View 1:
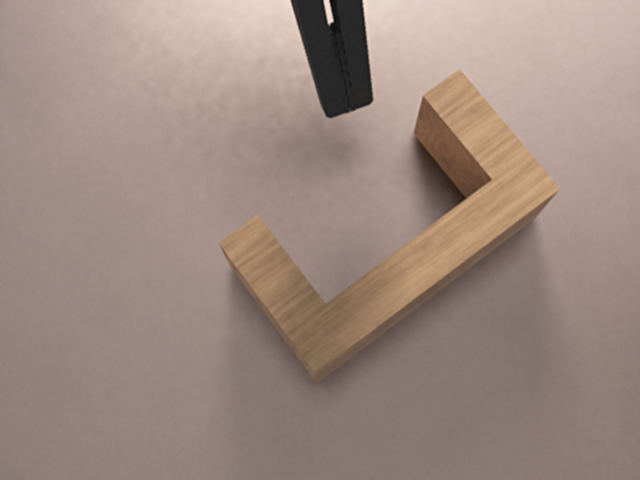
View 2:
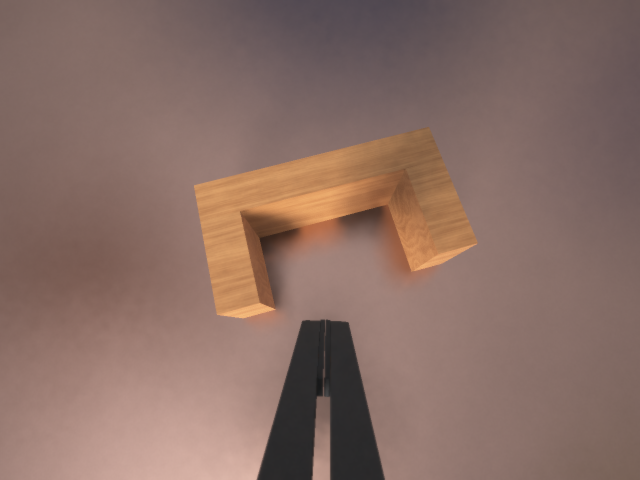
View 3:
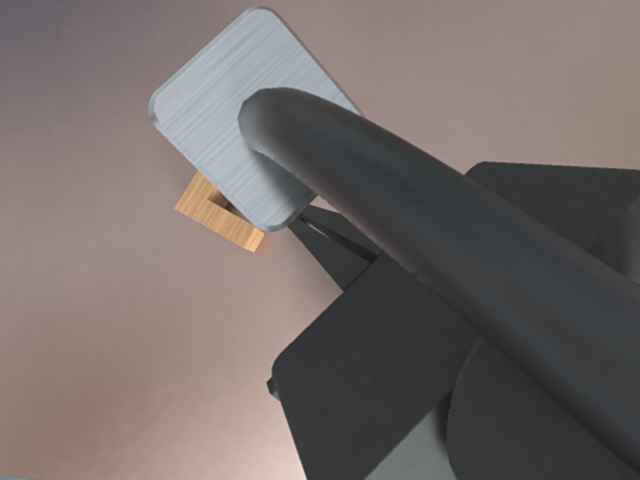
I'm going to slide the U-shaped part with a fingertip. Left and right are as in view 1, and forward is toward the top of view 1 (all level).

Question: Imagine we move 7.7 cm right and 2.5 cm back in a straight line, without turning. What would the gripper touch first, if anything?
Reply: The U-shaped part
